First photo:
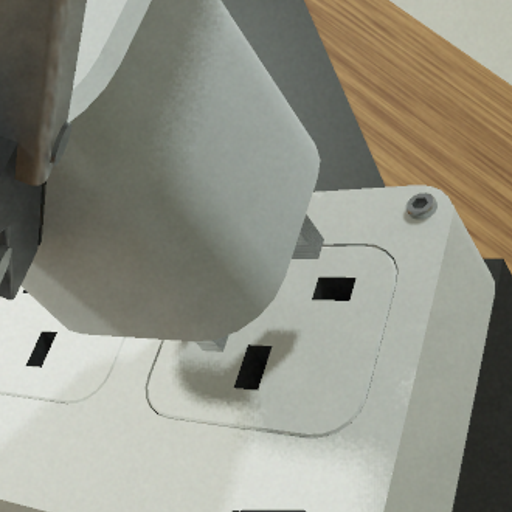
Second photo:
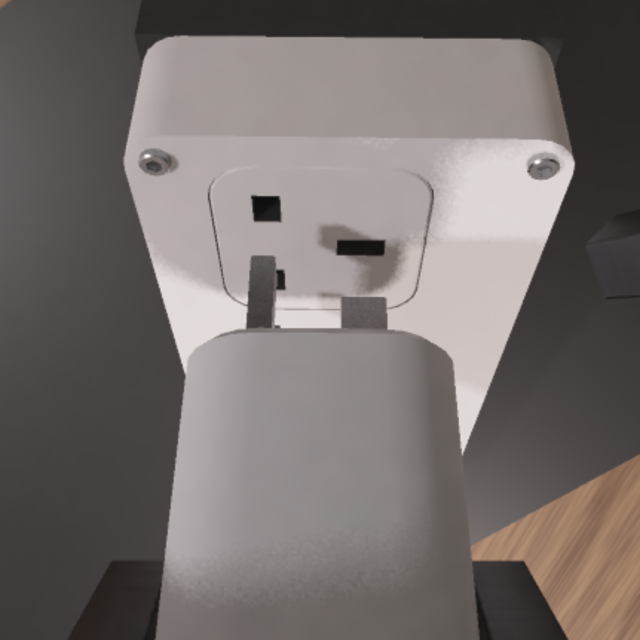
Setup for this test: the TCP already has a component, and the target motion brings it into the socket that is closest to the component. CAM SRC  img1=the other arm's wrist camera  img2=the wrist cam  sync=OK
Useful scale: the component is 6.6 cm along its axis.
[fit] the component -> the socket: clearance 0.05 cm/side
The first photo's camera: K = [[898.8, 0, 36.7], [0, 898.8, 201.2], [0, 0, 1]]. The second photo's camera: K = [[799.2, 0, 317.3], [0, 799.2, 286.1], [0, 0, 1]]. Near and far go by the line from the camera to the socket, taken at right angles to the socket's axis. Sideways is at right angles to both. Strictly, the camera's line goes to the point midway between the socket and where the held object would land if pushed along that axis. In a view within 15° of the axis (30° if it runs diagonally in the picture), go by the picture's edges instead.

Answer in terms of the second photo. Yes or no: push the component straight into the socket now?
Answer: Yes. It's lined up and straight, so push it straight in.
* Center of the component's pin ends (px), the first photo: [234, 296]
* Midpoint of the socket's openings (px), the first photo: [264, 331]
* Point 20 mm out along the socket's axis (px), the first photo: [212, 269]
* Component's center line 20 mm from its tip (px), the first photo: [177, 229]
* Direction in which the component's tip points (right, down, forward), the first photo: [0.59, 0.61, 0.54]
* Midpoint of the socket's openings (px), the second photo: [320, 247]
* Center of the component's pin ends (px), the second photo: [321, 301]
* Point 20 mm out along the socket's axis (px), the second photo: [319, 340]
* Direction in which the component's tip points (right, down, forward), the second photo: [0.01, -0.83, 0.56]
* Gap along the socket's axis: 12.0 mm
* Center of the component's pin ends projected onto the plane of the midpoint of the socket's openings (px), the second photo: [321, 247]
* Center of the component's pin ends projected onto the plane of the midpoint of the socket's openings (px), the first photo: [264, 332]
